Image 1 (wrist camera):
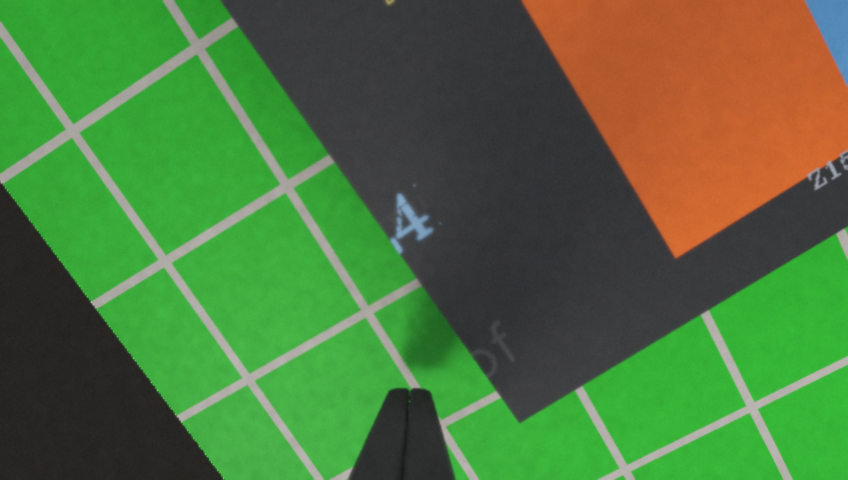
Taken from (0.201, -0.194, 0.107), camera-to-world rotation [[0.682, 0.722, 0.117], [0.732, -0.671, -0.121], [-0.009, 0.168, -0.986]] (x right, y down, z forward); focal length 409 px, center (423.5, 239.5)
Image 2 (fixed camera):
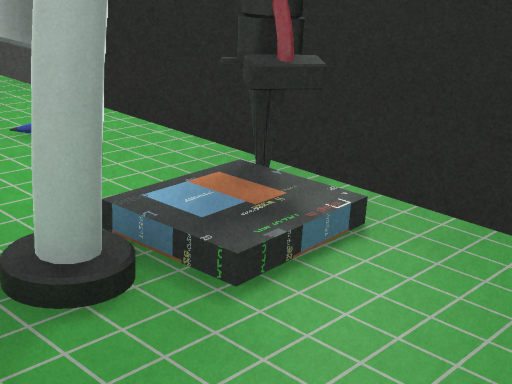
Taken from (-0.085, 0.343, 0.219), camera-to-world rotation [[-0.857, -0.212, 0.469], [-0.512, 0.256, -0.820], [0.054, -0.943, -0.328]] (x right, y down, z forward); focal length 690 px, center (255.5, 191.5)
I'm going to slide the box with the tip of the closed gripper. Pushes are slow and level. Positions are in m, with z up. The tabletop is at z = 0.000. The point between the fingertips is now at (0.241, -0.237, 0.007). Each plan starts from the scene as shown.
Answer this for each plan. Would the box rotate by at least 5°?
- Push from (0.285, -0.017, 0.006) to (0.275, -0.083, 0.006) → Yes.
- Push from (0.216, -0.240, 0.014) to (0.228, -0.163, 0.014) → Yes.
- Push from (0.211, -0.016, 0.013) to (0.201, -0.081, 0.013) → No.
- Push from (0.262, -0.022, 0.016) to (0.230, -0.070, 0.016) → No.
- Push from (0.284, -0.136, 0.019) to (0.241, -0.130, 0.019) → No.
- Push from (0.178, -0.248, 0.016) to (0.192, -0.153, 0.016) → No.
